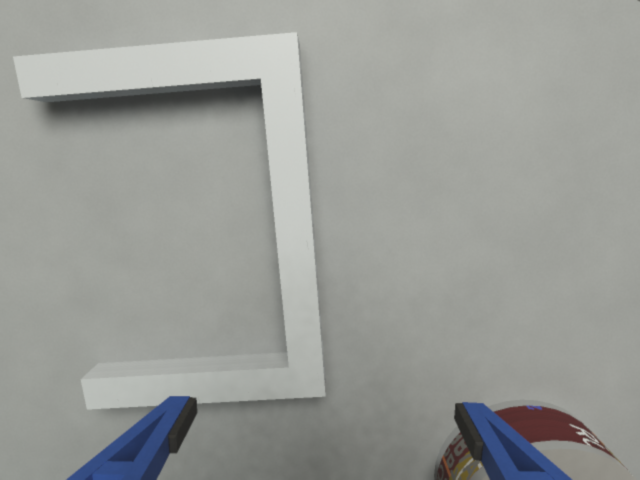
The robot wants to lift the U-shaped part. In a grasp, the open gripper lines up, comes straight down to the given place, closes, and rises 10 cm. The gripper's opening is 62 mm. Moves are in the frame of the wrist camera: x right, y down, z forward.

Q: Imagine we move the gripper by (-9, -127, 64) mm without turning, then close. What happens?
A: The fingers miss it, and close on air.

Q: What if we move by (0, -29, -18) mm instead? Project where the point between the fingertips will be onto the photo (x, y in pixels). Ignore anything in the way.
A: (326, 298)

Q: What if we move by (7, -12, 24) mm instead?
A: (347, 335)
